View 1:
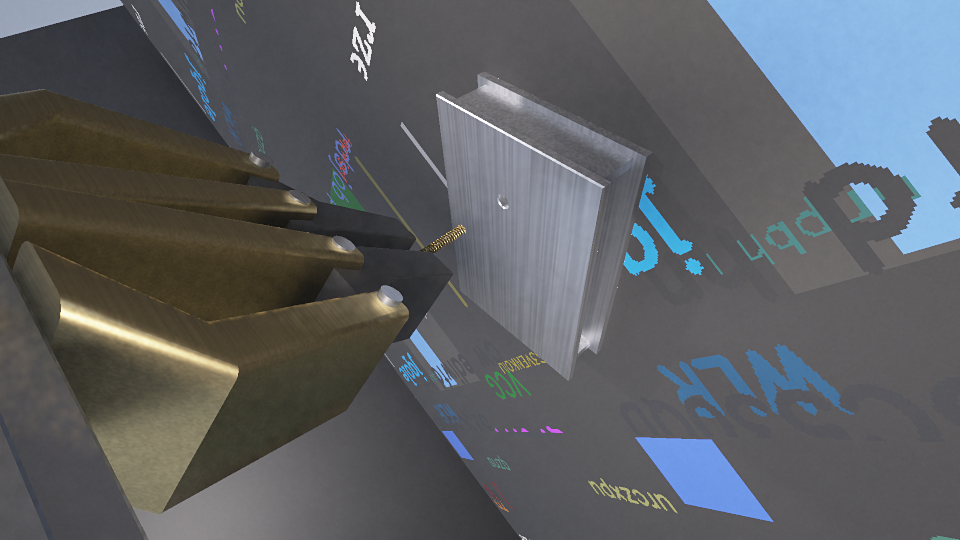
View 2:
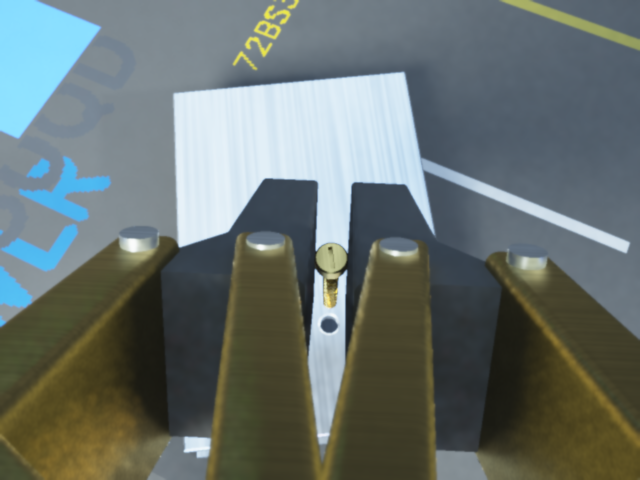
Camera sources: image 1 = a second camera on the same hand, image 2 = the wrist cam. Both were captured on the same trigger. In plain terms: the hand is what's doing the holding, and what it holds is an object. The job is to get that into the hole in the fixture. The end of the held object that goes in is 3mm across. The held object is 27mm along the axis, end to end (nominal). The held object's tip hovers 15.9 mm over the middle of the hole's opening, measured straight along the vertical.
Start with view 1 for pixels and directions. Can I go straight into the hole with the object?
Yes. It's lined up and straight, so push it straight in.
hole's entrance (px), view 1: (502, 201)
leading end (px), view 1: (463, 228)
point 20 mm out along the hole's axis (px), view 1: (452, 234)
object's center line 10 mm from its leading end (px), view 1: (436, 246)
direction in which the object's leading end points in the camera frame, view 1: [0.72, -0.53, 0.44]
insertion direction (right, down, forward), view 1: [0.72, -0.53, 0.44]
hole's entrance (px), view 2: (329, 324)
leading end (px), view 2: (329, 302)
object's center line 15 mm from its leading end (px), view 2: (330, 279)
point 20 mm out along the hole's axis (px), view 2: (330, 298)
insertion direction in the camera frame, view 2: [0.00, 0.38, 0.92]
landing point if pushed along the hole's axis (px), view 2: (329, 322)
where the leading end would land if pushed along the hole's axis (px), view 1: (502, 202)

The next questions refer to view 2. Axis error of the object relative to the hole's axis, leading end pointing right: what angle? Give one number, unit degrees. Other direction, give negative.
0

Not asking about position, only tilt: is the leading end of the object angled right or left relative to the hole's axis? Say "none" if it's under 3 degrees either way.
none
